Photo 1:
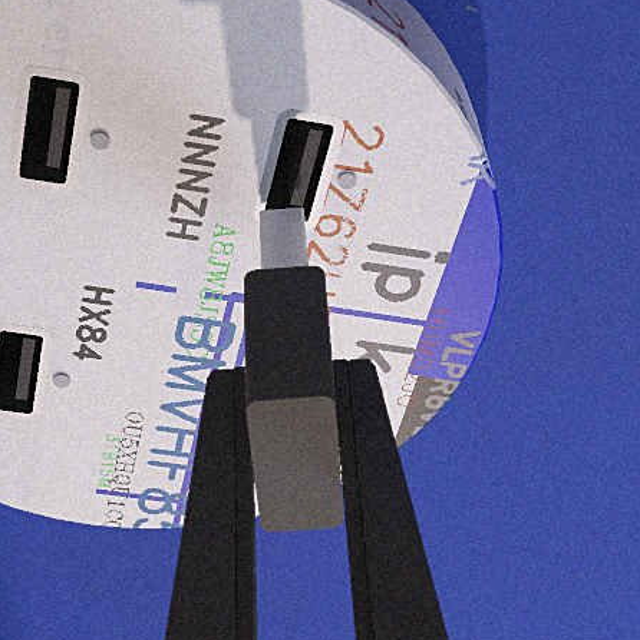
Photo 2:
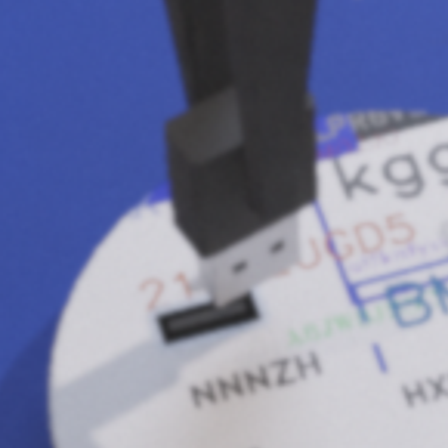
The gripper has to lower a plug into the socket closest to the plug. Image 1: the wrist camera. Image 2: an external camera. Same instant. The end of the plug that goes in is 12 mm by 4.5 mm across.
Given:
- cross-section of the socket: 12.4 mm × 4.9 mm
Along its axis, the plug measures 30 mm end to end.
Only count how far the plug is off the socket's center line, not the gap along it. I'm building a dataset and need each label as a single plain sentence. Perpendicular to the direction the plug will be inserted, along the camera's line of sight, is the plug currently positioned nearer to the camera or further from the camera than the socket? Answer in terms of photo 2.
It is positioned further from the camera.
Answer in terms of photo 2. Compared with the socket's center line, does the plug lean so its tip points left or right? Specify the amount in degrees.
1° left
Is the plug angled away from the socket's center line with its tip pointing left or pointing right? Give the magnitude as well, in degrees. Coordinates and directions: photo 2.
1° left
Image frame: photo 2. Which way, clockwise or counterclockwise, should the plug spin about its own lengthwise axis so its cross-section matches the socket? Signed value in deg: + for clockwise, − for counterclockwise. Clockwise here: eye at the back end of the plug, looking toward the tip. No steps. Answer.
17
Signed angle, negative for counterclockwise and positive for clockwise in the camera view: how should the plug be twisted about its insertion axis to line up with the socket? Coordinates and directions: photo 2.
17°
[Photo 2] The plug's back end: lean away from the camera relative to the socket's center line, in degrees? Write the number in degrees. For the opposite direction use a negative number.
0
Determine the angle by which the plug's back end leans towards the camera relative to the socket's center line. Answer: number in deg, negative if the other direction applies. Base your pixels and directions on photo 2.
0
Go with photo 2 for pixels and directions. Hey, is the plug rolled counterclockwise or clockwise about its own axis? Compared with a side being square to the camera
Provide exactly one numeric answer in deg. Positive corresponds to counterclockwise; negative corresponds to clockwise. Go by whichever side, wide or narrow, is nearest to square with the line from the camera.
29
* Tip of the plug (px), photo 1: (285, 254)
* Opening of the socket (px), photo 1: (298, 171)
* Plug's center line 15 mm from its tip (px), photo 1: (290, 351)
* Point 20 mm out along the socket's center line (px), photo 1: (307, 289)
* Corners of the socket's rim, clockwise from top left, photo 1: (287, 117), (335, 125), (307, 222), (263, 215)
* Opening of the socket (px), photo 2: (208, 317)
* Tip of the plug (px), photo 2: (250, 273)
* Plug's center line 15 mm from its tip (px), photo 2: (245, 196)
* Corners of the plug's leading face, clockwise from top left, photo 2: (197, 283), (282, 238), (302, 263), (217, 308)
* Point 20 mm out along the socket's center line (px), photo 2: (196, 218)
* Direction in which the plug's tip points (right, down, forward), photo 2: [0.03, 0.64, 0.77]
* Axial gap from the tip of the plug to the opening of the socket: 7.3 mm
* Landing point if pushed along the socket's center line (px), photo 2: (253, 308)
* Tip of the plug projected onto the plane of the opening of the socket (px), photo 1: (283, 214)
